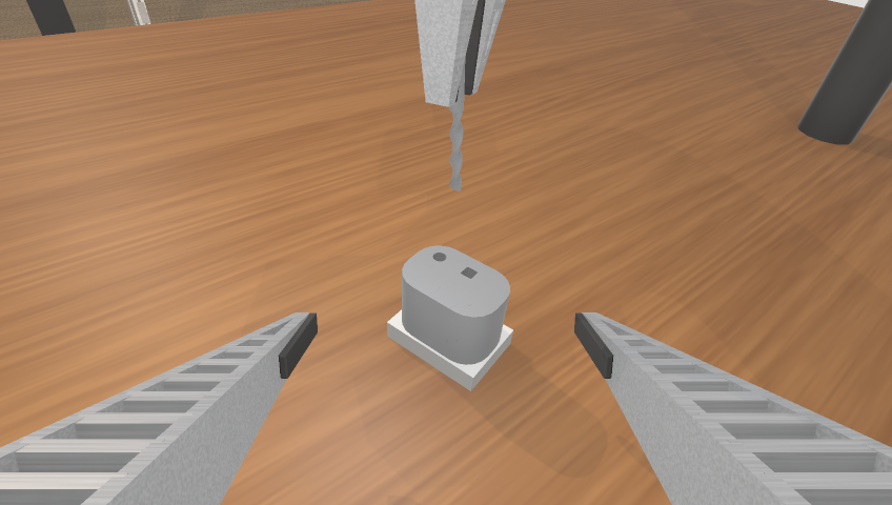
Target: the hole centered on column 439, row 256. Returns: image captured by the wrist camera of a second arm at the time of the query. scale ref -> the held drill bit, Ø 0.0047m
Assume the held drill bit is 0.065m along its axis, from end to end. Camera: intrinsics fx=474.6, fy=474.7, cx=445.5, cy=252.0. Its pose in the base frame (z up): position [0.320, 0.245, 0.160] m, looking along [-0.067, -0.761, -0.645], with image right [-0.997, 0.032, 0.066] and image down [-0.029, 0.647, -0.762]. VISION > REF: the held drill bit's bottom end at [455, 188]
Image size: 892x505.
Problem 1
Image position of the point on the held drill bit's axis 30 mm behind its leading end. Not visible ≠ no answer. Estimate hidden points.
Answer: [456, 124]
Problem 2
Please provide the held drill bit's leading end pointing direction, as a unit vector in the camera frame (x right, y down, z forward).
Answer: [0.01, 0.59, 0.81]
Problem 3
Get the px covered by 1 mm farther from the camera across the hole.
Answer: 1.6
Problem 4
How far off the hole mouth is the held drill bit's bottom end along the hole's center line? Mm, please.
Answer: 26.2 mm
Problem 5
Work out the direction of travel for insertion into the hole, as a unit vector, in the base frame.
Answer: [0.00, 0.00, -1.00]
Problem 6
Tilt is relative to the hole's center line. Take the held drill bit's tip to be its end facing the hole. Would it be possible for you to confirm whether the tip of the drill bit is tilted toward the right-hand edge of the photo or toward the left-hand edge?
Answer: It is tilted toward the right-hand edge.
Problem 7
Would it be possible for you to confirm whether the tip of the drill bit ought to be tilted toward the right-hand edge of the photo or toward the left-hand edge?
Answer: It ought to be tilted toward the left-hand edge.
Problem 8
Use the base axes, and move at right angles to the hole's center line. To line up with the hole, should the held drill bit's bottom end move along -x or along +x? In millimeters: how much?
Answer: +x, 4.8 mm
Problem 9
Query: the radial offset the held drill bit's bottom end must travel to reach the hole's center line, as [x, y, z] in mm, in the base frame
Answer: [4.8, 9.9, 0.0]
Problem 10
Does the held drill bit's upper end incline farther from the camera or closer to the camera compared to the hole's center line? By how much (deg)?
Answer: Closer, 14 deg
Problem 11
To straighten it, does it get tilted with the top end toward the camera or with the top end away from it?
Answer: Top away
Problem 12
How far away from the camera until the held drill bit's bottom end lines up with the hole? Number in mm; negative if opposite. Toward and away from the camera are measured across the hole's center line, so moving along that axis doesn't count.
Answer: -10.3
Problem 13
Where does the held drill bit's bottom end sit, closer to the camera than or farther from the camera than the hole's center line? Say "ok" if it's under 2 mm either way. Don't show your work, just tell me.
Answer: Farther
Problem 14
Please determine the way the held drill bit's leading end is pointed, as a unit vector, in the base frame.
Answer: [-0.08, -0.23, -0.97]
